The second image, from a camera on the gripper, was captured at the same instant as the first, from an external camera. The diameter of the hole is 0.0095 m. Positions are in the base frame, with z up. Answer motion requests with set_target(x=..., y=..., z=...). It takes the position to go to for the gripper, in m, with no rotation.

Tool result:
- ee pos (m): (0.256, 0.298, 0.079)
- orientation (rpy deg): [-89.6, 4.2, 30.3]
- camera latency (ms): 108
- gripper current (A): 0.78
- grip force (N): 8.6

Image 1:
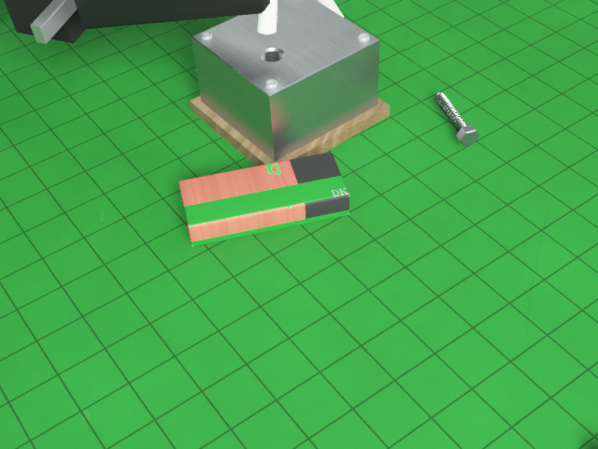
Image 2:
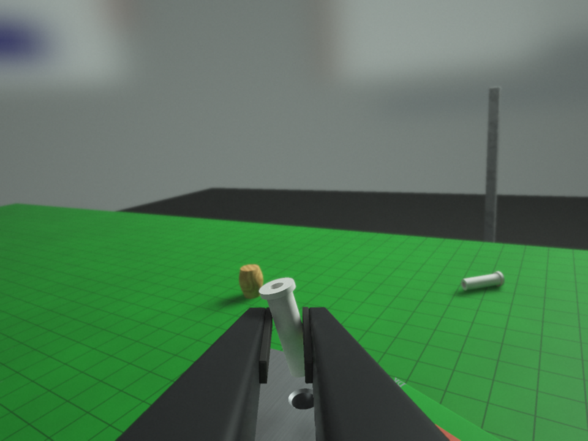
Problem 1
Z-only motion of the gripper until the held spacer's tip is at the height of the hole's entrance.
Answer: set_target(x=0.256, y=0.298, z=0.066)
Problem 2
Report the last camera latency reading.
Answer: 108 ms
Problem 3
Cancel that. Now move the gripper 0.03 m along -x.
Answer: set_target(x=0.226, y=0.298, z=0.079)
